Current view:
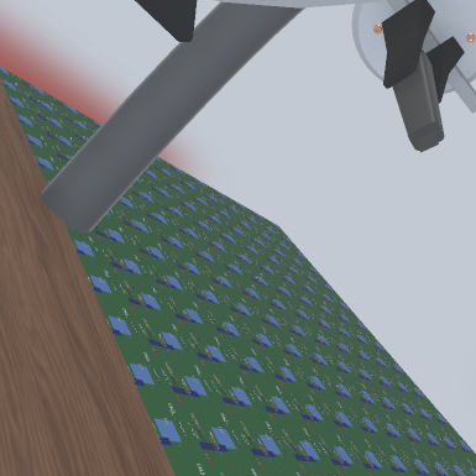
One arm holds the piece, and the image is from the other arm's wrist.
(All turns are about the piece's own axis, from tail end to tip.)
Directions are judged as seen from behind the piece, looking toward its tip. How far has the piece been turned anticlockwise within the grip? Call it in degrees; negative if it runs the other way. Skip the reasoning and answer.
10
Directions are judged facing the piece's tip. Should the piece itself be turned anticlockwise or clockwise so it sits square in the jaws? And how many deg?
Anticlockwise, 10°
